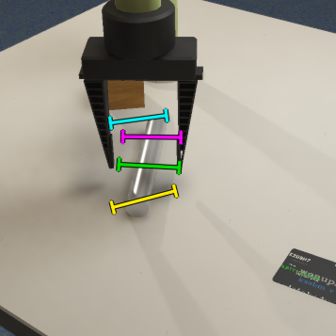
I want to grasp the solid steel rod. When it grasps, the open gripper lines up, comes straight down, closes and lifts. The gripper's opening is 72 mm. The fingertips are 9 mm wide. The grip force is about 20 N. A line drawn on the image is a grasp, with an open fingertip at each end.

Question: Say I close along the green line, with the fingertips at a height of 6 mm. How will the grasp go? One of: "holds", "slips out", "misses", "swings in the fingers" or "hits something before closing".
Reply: holds
